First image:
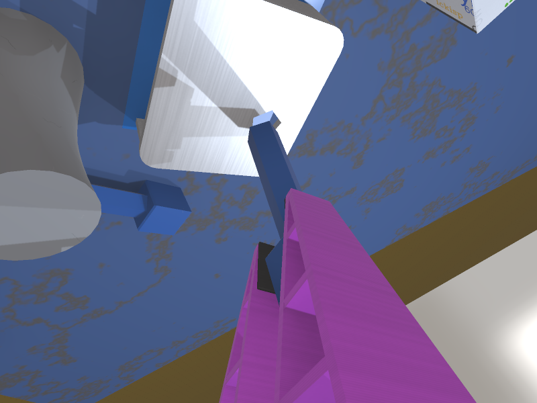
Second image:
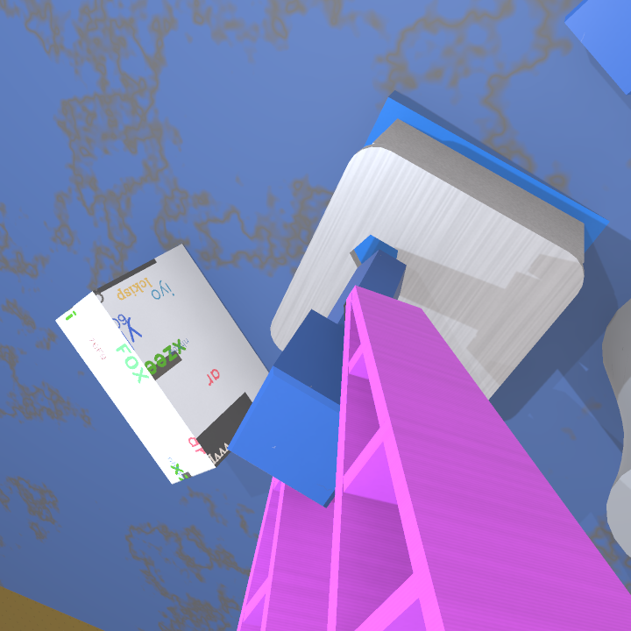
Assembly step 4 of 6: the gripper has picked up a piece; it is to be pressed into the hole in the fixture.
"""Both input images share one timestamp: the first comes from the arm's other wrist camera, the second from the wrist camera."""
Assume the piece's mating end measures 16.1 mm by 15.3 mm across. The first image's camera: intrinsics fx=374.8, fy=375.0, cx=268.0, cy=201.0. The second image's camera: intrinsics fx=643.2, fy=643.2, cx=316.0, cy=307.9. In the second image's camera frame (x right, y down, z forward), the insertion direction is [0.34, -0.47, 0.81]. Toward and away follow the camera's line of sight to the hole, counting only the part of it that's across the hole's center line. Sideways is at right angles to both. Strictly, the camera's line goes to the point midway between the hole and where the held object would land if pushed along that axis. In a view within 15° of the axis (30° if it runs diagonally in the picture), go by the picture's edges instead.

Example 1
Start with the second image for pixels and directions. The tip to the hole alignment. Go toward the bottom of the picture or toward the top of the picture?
up

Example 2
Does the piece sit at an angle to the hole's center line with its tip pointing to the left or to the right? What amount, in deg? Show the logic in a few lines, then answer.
Tip at (382, 274)
50 mm back along its center line: (348, 344)
If it were straight, that would be at (332, 357)
The difference has a component of 14.9 px to the right
At about 3.8 px/mm, that's 14.9 / 3.8 = 3.9 mm
Its rear end leans asin(3.9 / 50) = 4° that way, so its tip points to the left
Answer: 4° left

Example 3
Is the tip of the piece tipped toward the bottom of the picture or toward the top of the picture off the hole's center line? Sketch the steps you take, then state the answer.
Tip at (382, 274)
50 mm back along its center line: (348, 344)
If it were straight, that would be at (332, 357)
The difference has a component of 15.5 px toward the top of the picture
At about 3.26 px/mm, that's 15.5 / 3.26 = 4.8 mm
Its rear end leans asin(4.8 / 50) = 6° that way, so its tip points toward the bottom of the picture
Answer: down

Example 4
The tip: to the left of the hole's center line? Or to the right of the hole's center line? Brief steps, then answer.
Tip at (382, 274), hole at (374, 259)
Gap along the axis ≈ 7.6 mm
Pushed straight in, it lands at (388, 264)
Its miss has a component of 14.1 px to the right
Scale that way ≈ 2.96 px/mm
Offset = 14.1 / 2.96 = 4.8 mm
Answer: right
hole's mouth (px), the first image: (265, 124)
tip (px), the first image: (261, 133)
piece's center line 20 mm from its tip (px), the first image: (272, 162)
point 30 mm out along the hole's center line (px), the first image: (287, 161)
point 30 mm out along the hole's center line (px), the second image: (347, 301)
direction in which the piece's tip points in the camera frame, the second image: [0.26, -0.40, 0.88]
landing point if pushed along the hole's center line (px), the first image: (256, 124)
